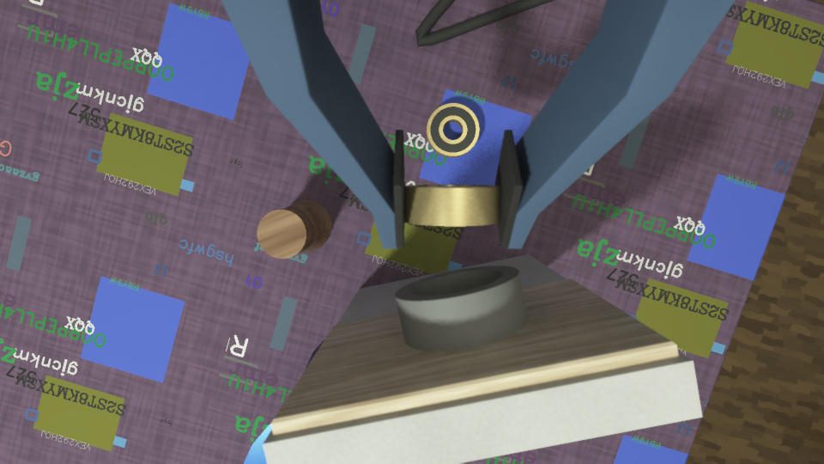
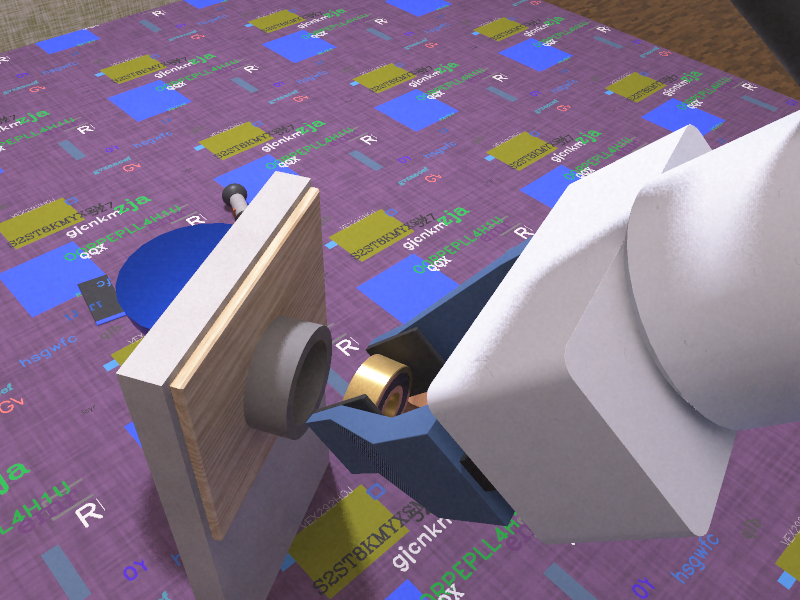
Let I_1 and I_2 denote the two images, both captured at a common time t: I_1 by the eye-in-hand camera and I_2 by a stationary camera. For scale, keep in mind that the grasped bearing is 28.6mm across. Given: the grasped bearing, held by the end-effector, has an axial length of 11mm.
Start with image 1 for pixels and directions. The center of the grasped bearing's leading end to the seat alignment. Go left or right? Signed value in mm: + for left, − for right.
+2.3
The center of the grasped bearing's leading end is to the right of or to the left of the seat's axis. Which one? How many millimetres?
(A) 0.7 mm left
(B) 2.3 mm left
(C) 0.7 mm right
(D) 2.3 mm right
D
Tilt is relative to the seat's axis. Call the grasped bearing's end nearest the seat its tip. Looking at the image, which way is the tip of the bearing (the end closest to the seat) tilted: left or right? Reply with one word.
left
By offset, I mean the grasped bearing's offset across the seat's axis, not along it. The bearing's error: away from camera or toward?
Toward the camera.
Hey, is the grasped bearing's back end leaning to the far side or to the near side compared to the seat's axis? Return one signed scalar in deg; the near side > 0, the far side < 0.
+1.1
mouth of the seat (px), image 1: [456, 281]
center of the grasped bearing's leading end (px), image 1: [451, 221]
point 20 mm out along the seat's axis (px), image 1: [443, 219]
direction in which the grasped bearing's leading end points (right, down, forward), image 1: [0.00, 0.99, 0.11]
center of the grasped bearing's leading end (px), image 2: [362, 395]
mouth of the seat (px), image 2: [310, 382]
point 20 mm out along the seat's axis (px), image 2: [367, 397]
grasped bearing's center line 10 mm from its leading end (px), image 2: [389, 407]
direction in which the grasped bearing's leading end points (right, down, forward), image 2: [-0.87, -0.33, 0.36]
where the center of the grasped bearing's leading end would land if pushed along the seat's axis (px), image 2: [307, 380]
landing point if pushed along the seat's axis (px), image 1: [463, 282]
